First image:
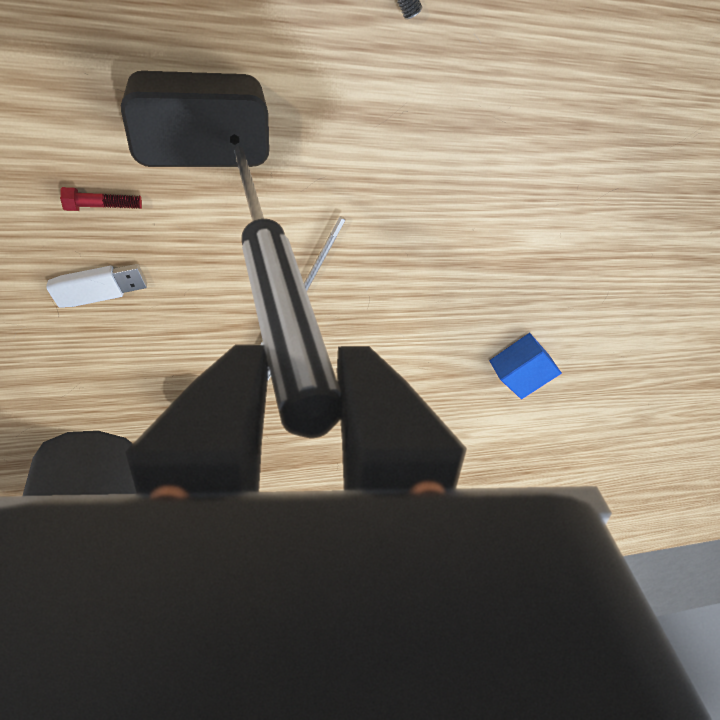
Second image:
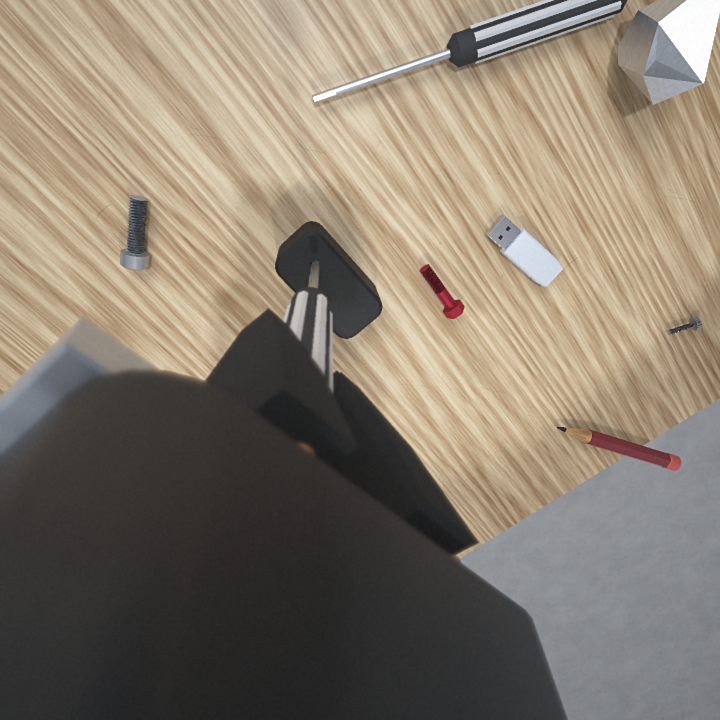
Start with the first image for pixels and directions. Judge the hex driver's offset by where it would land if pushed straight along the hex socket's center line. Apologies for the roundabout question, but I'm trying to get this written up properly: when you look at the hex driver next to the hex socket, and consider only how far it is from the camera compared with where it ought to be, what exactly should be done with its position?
Move it closer to the camera
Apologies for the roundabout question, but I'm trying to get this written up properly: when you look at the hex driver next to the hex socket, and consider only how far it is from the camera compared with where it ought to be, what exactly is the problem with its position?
It's too far from the camera
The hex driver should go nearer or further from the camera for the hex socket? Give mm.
Nearer, 2 mm.
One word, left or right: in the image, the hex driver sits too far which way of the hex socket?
right
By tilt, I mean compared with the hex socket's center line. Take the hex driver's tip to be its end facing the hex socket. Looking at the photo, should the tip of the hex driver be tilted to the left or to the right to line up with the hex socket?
To the right.
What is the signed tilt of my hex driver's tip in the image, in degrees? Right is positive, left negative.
-3°
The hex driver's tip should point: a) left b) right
b
